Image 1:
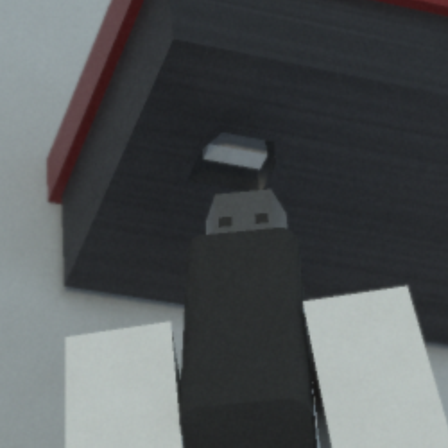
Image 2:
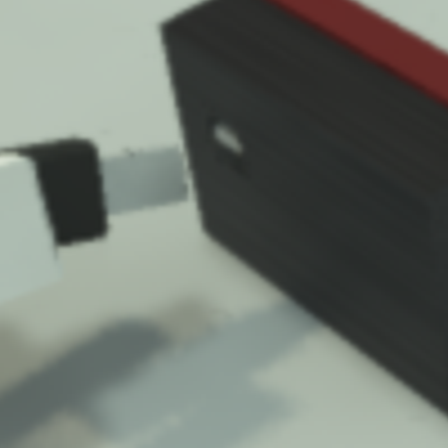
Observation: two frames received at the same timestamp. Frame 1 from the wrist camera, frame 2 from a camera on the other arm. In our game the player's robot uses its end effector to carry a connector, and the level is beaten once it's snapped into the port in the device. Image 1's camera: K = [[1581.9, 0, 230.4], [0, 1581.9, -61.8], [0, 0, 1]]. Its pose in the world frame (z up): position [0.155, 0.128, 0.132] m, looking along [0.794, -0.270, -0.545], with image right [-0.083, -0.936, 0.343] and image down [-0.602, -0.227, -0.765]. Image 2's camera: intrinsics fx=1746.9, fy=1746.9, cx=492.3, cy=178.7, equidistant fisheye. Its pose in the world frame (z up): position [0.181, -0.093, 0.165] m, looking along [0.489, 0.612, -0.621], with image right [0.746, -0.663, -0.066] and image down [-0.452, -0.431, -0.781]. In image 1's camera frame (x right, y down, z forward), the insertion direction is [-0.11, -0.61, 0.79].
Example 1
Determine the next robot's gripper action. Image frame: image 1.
Swing the connector's tail end 4° to the right and 18° further from the camera, pivoting on its leading end. Turn it 26° clockwise, as seen from its tail end. Then slide it straight in.
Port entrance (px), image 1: [236, 162]
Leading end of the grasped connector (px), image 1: [246, 222]
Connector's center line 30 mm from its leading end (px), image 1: [250, 410]
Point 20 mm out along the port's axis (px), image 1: [259, 314]
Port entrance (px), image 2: [224, 143]
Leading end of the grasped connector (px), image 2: [175, 171]
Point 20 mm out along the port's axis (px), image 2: [104, 212]
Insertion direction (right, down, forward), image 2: [0.73, -0.46, 0.50]
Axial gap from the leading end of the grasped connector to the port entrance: 8.5 mm
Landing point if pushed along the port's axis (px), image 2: [225, 143]
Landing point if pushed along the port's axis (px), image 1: [237, 161]
